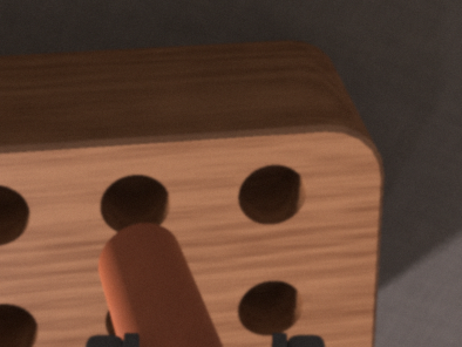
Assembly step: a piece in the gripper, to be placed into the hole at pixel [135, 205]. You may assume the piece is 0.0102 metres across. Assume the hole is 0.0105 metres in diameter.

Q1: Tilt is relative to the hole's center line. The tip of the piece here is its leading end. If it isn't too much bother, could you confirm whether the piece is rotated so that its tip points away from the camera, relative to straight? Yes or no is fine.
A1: Yes

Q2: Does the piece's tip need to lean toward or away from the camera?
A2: It needs to lean toward the camera.

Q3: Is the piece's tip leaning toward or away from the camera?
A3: It's leaning away from the camera.

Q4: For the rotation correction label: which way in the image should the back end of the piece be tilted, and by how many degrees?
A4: Left, 9°

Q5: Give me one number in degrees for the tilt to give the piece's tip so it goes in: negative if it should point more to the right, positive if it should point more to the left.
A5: -9°

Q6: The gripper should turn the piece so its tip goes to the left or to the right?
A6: So the tip goes to the right.

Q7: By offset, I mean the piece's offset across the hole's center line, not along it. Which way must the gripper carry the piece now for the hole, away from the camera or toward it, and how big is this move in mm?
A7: Away from the camera, 10 mm.
